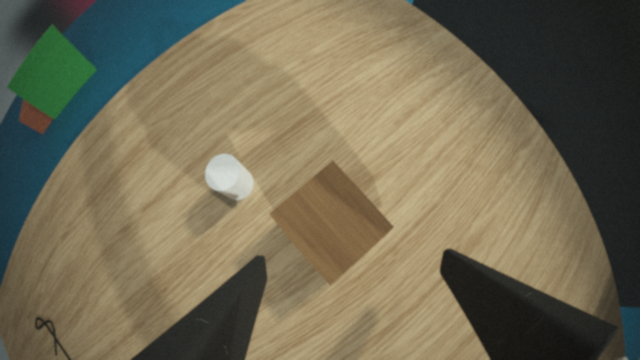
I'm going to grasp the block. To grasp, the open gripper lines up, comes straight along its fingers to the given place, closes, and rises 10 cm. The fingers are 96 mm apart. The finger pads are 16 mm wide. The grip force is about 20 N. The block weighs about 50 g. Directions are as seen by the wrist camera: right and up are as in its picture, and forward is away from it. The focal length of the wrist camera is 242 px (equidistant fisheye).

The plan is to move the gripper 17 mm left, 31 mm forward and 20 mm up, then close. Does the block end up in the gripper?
Yes

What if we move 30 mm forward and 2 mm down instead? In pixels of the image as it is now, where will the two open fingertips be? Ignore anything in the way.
(276, 254) and (420, 249)

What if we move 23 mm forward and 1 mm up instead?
(274, 252) and (425, 248)

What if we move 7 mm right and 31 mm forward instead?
(287, 252) and (430, 246)

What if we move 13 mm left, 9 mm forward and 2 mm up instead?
(247, 257) and (414, 254)

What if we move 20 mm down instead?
(268, 300) and (436, 292)

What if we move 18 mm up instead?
(264, 234) and (443, 229)

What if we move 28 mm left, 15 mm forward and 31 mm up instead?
(224, 205) and (389, 205)
